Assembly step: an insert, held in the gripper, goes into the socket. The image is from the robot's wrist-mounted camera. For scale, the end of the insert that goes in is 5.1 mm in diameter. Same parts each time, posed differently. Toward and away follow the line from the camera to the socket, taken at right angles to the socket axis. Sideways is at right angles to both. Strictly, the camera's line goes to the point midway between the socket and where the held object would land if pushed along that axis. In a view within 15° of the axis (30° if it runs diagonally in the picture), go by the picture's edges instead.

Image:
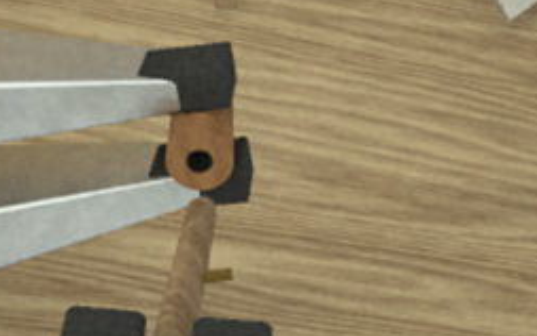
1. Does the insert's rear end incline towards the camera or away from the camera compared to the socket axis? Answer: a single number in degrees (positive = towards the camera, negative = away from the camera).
13
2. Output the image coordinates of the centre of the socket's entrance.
x=199, y=161
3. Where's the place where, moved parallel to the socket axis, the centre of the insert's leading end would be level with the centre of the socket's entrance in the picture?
x=205, y=155
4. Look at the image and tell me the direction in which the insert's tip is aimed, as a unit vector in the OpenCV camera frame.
[0.06, -0.27, 0.96]

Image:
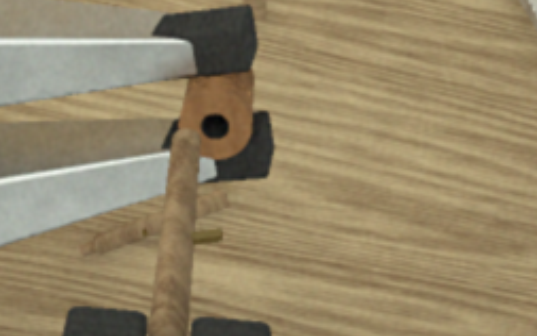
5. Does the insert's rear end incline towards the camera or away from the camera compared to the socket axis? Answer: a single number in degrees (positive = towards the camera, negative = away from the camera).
-4
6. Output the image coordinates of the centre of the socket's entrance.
x=215, y=126
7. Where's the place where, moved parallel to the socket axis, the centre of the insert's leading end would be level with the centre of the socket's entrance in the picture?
x=191, y=117
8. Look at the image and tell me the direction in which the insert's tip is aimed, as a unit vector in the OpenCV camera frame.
[0.01, -0.49, 0.87]

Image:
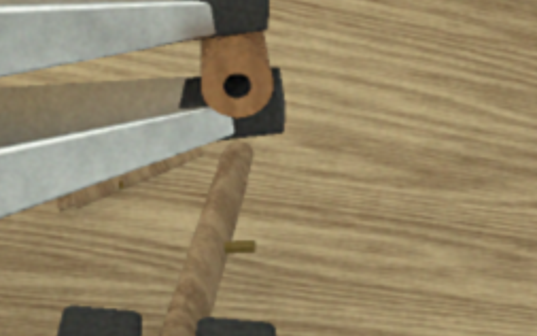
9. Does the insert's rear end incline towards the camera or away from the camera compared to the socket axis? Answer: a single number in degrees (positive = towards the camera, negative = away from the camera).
2
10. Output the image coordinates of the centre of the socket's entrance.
x=237, y=85
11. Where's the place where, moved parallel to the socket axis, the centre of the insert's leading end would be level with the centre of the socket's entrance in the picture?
x=235, y=107
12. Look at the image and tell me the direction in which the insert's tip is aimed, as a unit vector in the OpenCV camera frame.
[0.17, -0.46, 0.87]

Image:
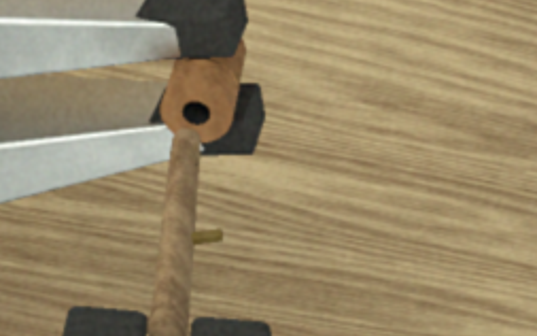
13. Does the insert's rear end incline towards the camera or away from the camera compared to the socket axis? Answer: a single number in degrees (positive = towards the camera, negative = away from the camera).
7
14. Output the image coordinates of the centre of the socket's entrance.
x=196, y=113
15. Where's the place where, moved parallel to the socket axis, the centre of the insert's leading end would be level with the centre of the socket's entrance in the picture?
x=196, y=104
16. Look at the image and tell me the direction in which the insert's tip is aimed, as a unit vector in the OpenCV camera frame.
[0.01, -0.49, 0.87]

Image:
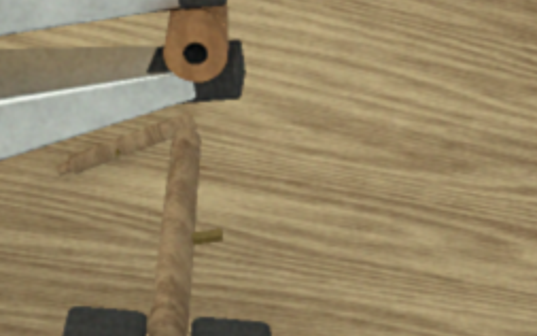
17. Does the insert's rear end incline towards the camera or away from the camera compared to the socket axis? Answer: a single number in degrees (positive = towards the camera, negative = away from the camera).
0
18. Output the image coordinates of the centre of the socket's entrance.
x=195, y=53
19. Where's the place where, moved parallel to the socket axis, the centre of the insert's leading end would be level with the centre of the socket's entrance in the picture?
x=195, y=47
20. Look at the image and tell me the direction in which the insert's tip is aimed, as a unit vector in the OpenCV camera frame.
[0.01, -0.49, 0.87]

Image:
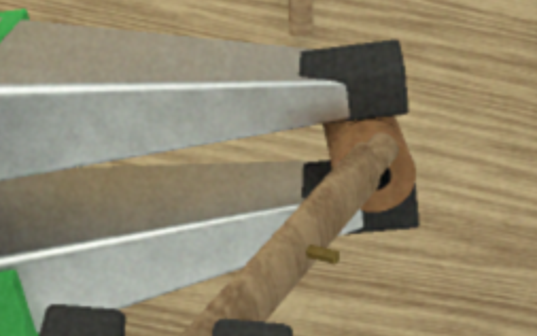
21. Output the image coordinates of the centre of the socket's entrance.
x=375, y=176
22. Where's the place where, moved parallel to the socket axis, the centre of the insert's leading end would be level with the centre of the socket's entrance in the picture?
x=383, y=141
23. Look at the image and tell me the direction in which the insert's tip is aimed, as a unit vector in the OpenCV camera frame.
[0.55, -0.48, 0.68]

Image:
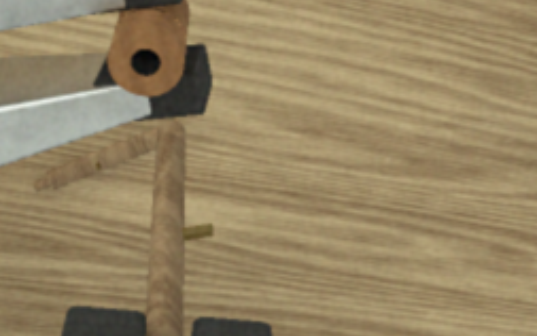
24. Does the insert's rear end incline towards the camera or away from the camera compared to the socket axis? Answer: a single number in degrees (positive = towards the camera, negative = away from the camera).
-1
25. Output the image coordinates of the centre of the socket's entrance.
x=145, y=62
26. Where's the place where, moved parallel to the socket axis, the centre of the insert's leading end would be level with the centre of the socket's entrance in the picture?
x=174, y=109
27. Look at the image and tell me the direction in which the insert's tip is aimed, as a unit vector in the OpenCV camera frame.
[-0.03, -0.52, 0.86]
